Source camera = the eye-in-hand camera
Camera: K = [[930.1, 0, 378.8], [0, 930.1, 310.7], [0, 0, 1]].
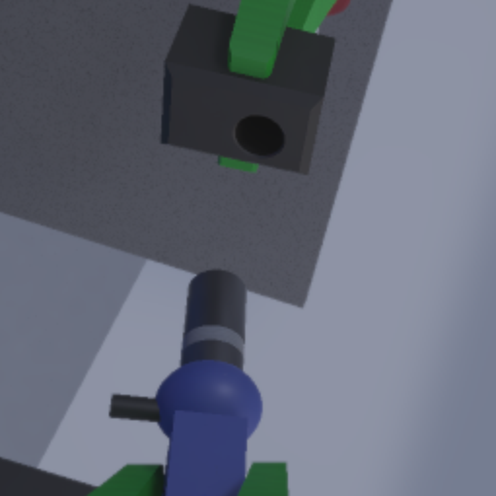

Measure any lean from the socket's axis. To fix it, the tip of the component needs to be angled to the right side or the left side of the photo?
It needs to be angled to the right side.
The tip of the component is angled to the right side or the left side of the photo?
It is angled to the left side.
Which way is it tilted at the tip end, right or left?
left
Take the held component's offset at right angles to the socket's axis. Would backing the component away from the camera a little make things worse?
No
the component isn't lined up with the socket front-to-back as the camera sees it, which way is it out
forward, toward the camera
